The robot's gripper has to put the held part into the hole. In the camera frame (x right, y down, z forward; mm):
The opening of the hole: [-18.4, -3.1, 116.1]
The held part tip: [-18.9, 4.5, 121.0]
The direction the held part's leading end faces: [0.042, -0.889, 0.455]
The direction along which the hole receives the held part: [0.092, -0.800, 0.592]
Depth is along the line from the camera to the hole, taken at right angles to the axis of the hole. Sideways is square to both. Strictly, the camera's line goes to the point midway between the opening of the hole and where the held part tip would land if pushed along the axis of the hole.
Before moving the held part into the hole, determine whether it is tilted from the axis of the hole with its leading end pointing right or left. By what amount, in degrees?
left, 5 degrees

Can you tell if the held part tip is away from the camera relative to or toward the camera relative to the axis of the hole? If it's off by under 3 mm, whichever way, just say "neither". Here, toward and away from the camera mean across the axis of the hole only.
away

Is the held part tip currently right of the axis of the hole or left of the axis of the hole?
right

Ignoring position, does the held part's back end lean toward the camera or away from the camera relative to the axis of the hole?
away
